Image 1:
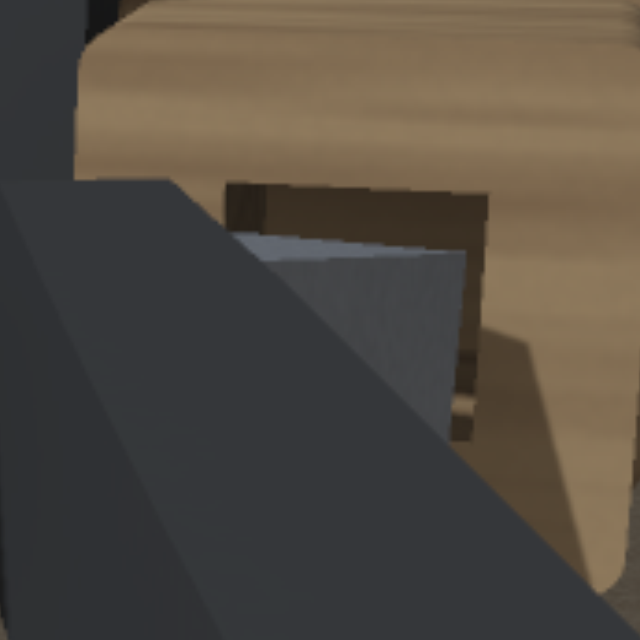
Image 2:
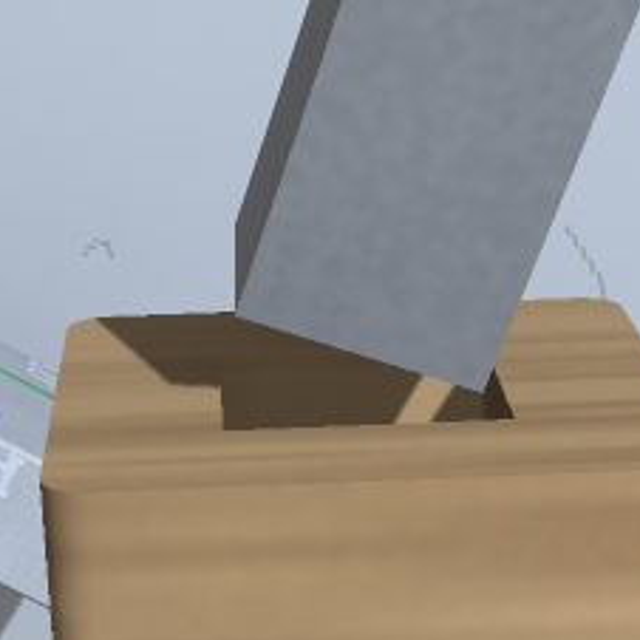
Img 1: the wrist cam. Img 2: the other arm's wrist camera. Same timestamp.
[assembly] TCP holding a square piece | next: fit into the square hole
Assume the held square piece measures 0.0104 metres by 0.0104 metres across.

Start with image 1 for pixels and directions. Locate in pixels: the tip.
(342, 357)
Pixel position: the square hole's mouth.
(347, 311)
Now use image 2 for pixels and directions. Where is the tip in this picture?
(354, 306)
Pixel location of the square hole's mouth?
(359, 383)
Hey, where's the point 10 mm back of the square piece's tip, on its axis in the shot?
(439, 74)
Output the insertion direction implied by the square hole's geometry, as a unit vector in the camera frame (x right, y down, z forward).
[0.03, 0.89, 0.44]
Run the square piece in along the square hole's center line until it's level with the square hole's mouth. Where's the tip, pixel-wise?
(355, 373)
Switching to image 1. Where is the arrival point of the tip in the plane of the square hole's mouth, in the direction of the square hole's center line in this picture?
(347, 345)
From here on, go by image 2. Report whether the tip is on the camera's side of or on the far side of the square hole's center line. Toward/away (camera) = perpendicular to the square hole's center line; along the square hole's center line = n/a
far side
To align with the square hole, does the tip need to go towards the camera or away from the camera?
towards
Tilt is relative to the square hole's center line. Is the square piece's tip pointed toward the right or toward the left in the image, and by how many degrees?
Toward the left, 20.4°
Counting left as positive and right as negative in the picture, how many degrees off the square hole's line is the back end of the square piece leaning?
-20.4°
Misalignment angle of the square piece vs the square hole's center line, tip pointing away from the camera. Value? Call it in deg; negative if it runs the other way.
6.2
